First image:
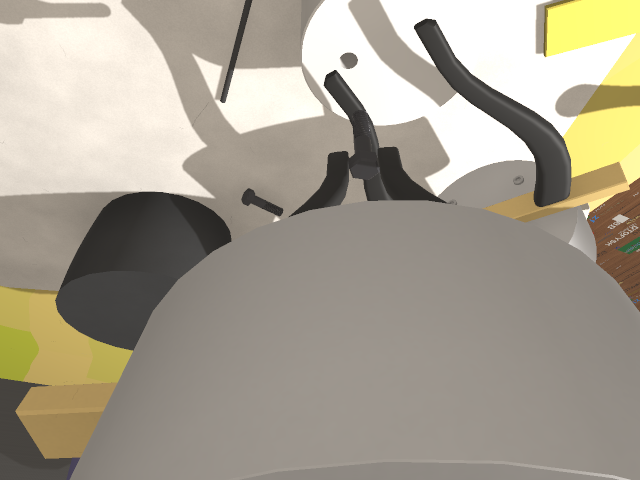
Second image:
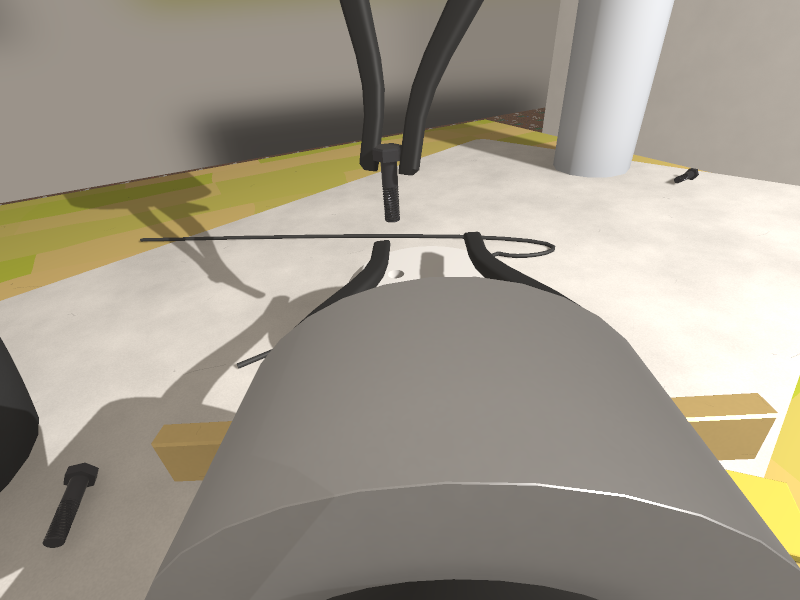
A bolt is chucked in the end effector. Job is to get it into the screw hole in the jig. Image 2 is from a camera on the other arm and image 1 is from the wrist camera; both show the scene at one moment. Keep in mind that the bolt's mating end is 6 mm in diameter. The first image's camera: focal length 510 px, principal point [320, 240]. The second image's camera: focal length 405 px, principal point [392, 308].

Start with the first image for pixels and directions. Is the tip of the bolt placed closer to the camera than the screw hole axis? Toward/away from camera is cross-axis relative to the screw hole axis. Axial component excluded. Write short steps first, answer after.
The first image: tip at [360, 115], screw hole at [348, 60]
The second image: tip at [392, 219], screw hole at [396, 274]
Let g be the gap along the axis, d the offset away from the first image's camera, and s the offset to the right in the first image
s ≈ 2.8 mm
In the first image it looks 18.7 mm out along the axis: 0.56 g + 0.83 d - 0.01 s = 18.7
In the second image it looks 20.7 mm out along the axis: 0.86 g - 0.43 d - 0.27 s = 20.7
Solving: g = 27.1 mm, d = 4.3 mm
Answer: No
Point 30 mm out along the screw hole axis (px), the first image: [351, 112]
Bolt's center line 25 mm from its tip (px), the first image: [364, 166]
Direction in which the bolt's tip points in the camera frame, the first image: [-0.01, -0.80, 0.60]
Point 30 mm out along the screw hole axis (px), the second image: [391, 207]
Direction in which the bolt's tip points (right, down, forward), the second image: [0.06, 0.82, 0.57]
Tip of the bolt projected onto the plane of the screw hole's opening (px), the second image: [396, 280]
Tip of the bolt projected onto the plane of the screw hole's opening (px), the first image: [356, 70]
